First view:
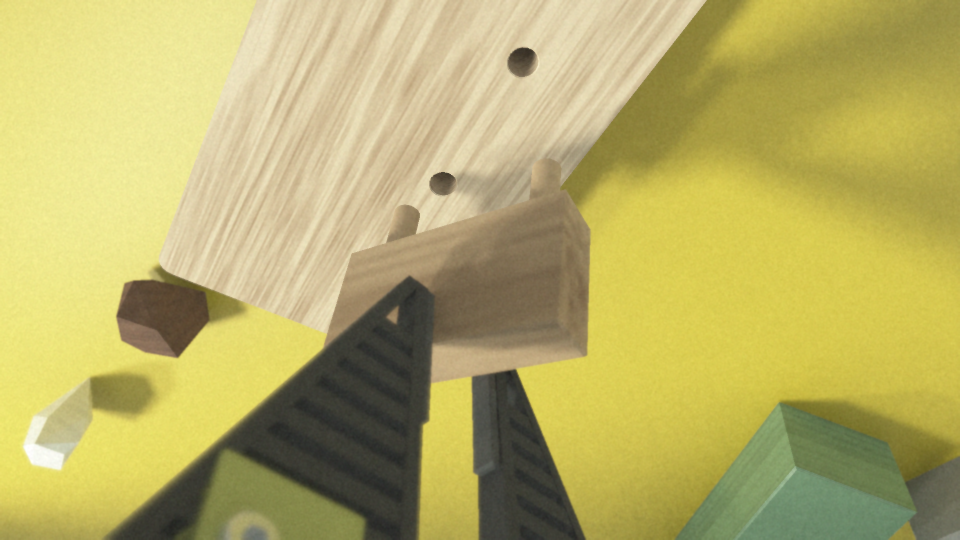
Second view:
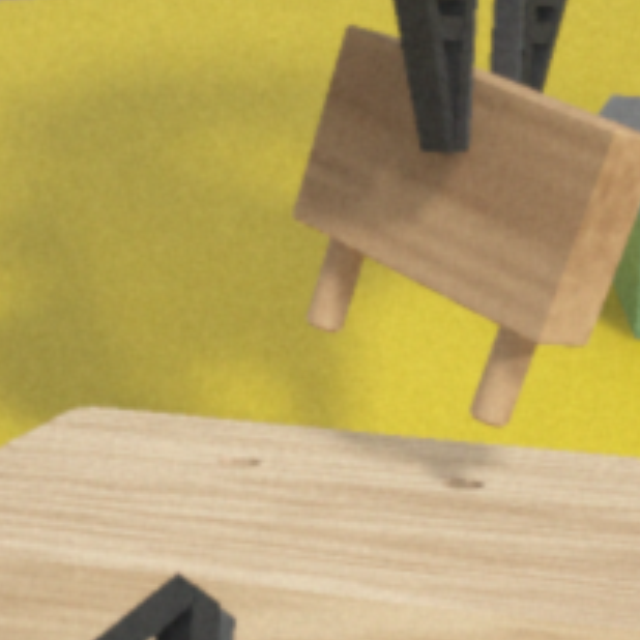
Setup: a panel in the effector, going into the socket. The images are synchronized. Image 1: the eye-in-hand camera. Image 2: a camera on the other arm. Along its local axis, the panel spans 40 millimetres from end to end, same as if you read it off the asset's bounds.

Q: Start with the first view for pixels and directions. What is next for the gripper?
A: Tilt the panel's tail end 9° to the right and 13° nearer to the camera, pivoting on its leading end. Twist it 30° anticlockwise, as seen from its tail end. Move the panel 2.0 mm to the right and 6.5 mm nearer to the camera. Then guide it straight in.
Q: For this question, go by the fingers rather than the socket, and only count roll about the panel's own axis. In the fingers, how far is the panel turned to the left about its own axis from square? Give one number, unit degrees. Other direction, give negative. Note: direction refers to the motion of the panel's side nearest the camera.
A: -15
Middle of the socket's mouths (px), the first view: (480, 127)
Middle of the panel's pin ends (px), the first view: (473, 190)
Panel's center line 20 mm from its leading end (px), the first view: (459, 268)
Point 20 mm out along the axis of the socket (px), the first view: (483, 176)
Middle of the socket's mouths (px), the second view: (348, 471)
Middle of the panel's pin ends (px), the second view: (401, 371)
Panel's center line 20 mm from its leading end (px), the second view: (448, 231)
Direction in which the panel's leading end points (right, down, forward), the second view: [-0.30, 0.87, 0.39]
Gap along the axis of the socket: 14.4 mm
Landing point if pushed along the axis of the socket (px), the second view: (397, 473)
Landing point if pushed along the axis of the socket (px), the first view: (472, 155)
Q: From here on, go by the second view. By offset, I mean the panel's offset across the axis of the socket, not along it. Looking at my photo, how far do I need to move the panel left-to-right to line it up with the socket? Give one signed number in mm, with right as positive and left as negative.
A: -6.8 mm
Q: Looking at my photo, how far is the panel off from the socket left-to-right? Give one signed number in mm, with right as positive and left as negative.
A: +6.8 mm
